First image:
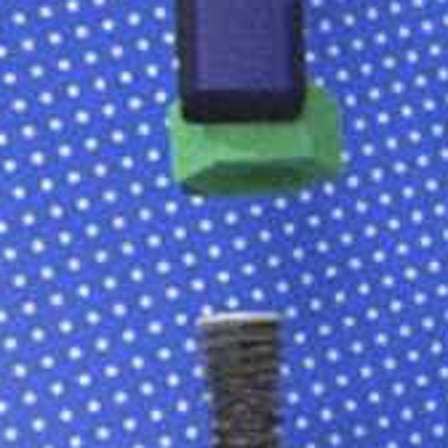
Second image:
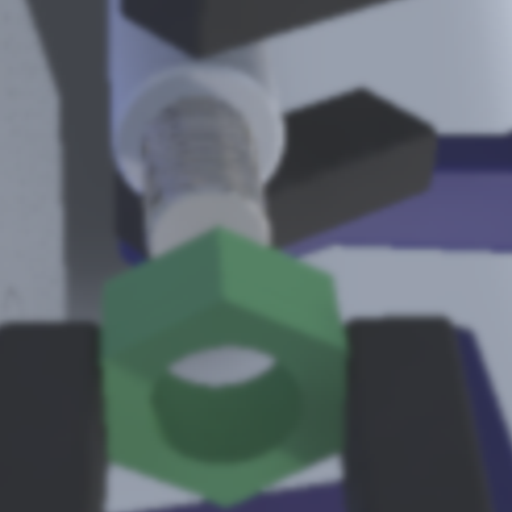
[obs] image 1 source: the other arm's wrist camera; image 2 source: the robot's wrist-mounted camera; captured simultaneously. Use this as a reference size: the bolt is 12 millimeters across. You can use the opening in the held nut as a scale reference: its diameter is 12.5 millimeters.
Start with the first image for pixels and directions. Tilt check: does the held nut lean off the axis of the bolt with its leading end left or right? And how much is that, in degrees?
Right, 1°
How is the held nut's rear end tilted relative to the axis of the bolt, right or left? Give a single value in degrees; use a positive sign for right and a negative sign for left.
-1
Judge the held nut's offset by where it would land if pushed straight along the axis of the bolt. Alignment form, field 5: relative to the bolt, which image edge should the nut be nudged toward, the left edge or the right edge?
Left edge
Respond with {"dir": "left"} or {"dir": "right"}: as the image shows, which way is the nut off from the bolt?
{"dir": "right"}
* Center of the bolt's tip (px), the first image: (240, 317)
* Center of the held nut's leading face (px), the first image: (259, 179)
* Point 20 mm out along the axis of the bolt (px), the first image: (233, 164)
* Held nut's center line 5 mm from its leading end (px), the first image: (256, 141)
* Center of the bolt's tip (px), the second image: (208, 241)
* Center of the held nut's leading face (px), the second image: (219, 328)
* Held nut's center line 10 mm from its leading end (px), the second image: (225, 406)
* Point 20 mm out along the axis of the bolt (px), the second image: (222, 373)
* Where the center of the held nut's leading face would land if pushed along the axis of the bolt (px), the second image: (207, 213)
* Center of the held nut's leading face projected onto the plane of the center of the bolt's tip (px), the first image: (266, 316)
